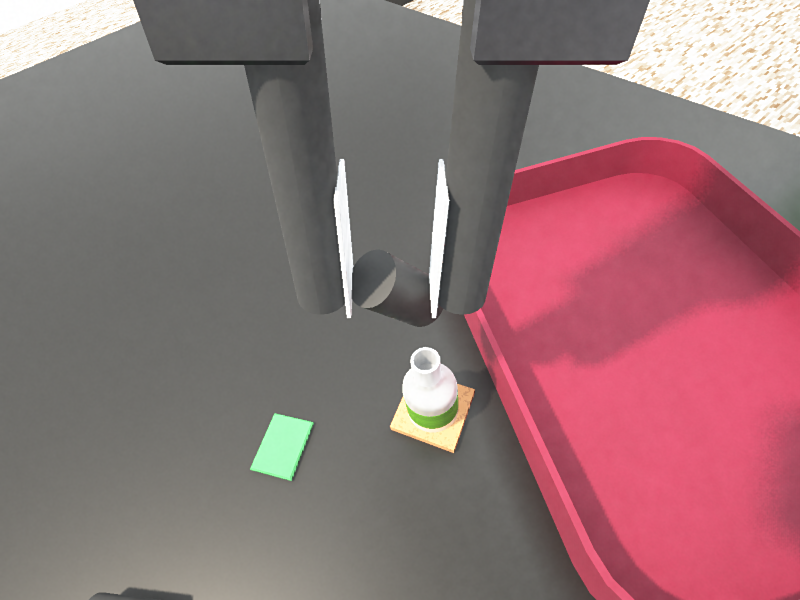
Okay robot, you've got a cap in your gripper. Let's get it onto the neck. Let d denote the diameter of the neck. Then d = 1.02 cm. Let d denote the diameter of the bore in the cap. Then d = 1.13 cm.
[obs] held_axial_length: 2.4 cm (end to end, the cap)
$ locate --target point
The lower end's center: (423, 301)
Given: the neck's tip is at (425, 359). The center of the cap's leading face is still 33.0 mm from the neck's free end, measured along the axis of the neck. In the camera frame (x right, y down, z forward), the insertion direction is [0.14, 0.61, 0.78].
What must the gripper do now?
Tilt the cap's top 30 degrees to the right and 15 degrees further from the camera, pivoting on its lower end. Shift the cap 2 mm to the left. Then guide it straight on.
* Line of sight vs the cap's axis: 36 degrees
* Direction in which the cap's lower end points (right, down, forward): [0.59, 0.25, 0.76]
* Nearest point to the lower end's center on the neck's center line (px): (416, 303)
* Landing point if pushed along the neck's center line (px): (431, 357)
